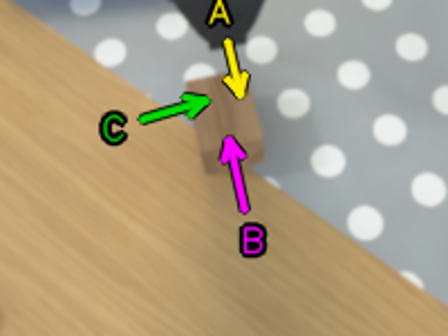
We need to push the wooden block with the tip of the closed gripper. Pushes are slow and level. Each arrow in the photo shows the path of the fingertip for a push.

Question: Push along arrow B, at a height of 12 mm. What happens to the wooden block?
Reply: It slides along with almost no turn.
